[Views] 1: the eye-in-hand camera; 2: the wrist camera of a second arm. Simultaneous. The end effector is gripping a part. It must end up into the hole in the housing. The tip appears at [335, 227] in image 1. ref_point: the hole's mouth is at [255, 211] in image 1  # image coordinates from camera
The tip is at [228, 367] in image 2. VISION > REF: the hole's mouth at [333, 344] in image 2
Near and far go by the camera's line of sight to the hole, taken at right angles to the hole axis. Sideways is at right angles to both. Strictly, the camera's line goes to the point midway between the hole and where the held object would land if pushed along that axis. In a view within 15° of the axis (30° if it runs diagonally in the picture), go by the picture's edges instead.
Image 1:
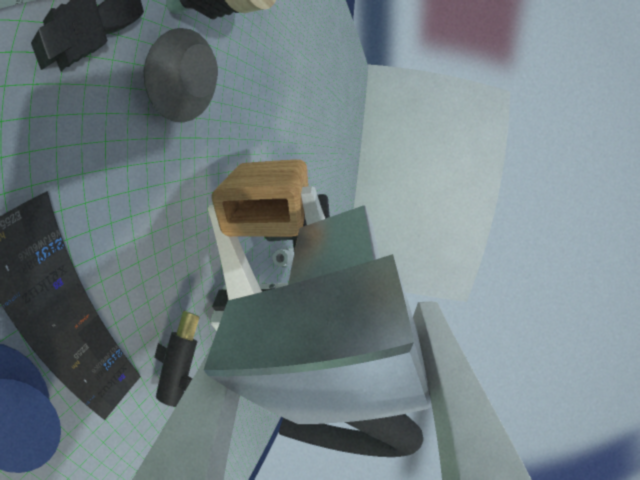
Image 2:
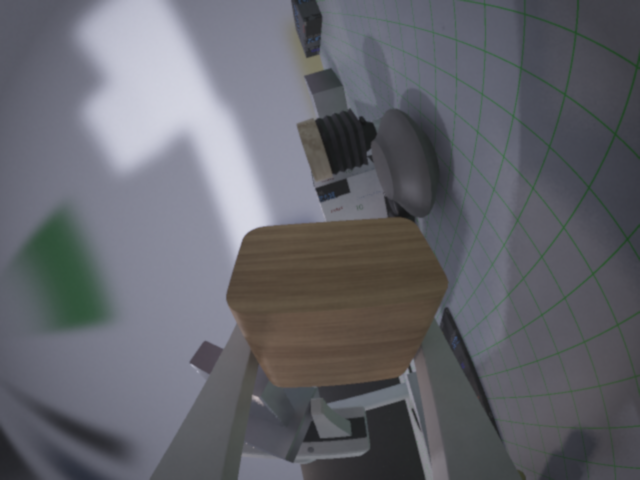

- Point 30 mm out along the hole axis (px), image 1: [234, 252]
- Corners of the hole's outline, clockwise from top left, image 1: [221, 201], [287, 198], [290, 222], [227, 223]
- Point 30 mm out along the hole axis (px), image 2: [334, 376]
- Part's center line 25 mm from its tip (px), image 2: [248, 391]
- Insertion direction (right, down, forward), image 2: [-0.05, -0.81, -0.58]
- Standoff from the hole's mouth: 5.5 mm
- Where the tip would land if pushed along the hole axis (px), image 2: [223, 360]
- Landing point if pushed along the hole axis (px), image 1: [335, 220]
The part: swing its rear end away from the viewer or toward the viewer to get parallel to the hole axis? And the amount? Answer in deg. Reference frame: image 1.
1° toward
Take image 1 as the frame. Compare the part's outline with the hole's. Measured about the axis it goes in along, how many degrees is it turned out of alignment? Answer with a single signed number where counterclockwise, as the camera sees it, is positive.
+22 degrees
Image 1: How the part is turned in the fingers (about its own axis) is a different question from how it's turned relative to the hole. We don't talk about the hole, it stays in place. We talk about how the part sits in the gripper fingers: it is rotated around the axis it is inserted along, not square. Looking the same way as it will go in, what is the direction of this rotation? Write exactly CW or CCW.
CCW
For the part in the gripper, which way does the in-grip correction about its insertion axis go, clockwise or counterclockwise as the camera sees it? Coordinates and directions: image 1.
clockwise
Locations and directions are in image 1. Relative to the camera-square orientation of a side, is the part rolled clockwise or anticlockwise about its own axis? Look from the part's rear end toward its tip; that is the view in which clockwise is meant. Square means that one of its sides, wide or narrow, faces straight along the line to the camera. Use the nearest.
Anticlockwise
